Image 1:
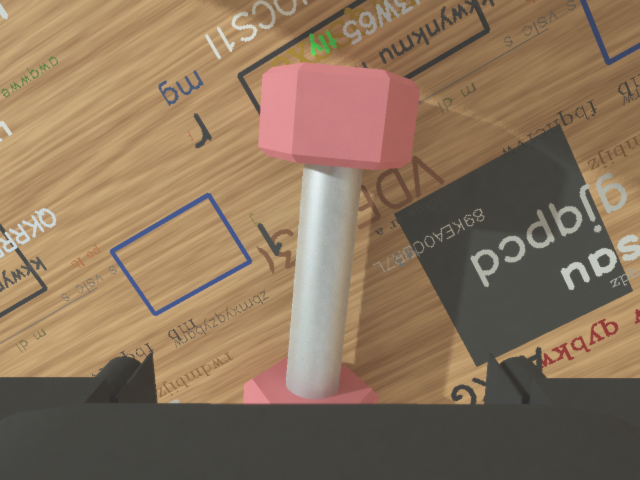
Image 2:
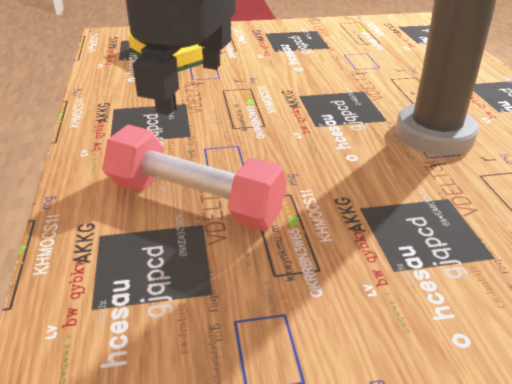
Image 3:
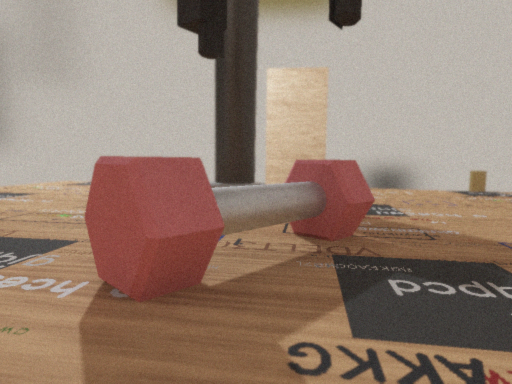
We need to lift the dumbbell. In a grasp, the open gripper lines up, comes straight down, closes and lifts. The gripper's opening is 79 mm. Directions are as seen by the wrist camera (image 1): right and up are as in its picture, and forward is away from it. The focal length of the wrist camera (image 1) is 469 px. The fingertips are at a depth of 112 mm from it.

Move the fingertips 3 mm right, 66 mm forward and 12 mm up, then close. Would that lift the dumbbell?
No

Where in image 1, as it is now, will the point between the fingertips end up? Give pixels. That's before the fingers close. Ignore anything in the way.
[328, 295]

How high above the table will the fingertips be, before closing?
49 mm
